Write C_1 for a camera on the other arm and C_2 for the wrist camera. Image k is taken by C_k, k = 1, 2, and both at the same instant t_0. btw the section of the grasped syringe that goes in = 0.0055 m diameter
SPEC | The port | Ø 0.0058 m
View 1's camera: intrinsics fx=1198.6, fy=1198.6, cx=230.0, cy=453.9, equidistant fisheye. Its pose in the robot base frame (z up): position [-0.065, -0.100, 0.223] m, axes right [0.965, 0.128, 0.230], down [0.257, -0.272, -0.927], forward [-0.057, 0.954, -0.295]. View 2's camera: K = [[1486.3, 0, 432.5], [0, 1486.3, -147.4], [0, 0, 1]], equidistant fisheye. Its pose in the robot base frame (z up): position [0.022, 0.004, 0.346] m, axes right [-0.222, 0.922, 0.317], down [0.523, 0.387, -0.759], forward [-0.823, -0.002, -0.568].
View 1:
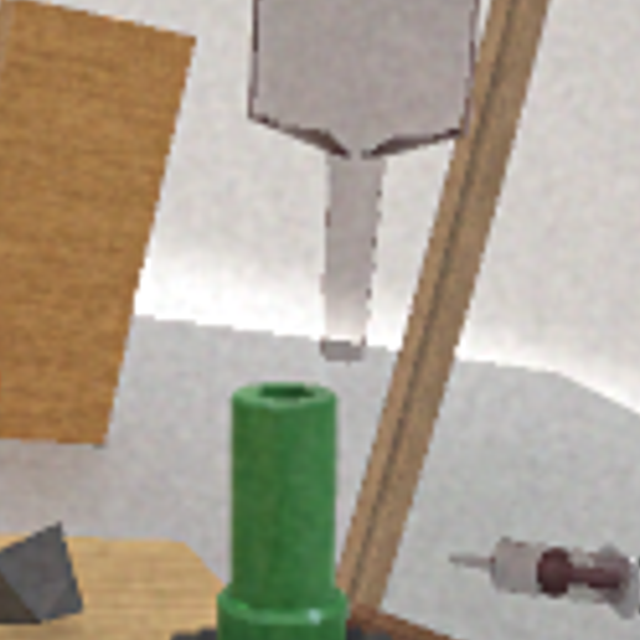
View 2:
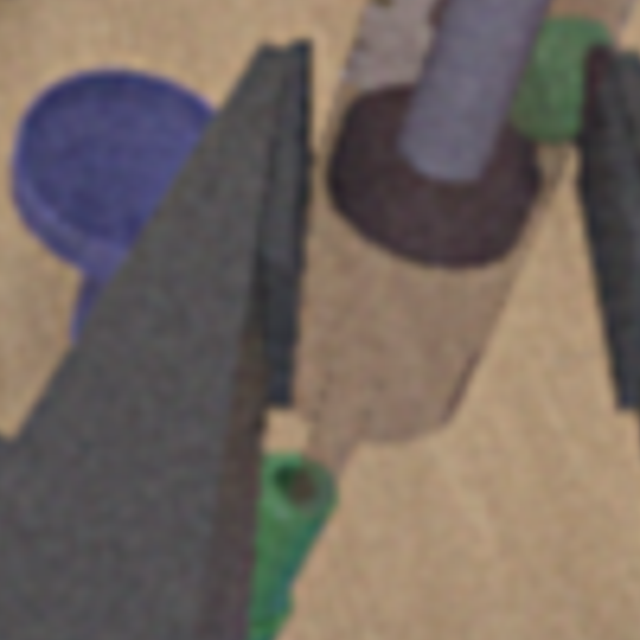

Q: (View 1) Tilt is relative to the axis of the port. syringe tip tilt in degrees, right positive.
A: -3
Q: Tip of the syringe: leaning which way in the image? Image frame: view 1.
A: Left
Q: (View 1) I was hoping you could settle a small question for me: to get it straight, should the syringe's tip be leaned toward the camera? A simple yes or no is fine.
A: Yes
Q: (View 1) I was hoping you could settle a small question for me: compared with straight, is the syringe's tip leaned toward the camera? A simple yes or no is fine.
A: No
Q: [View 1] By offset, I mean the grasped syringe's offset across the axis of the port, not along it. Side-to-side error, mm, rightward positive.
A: 5.7 mm
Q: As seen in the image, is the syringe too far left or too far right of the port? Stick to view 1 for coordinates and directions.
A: Too far right
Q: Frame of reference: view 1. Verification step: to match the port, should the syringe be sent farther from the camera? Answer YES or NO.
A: NO
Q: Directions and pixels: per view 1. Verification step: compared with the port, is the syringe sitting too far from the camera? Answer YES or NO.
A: YES
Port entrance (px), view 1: (285, 392)
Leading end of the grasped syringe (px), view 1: (342, 356)
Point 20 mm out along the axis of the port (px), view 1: (286, 194)
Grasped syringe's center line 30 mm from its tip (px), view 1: (362, 58)
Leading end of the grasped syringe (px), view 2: (308, 502)
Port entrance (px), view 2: (296, 483)
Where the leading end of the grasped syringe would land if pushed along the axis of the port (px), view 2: (298, 521)
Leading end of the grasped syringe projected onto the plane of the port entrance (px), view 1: (341, 391)
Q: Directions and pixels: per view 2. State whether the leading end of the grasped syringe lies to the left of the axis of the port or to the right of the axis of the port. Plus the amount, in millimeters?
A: Right, 2.2 mm
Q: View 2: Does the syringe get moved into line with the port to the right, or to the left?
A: left
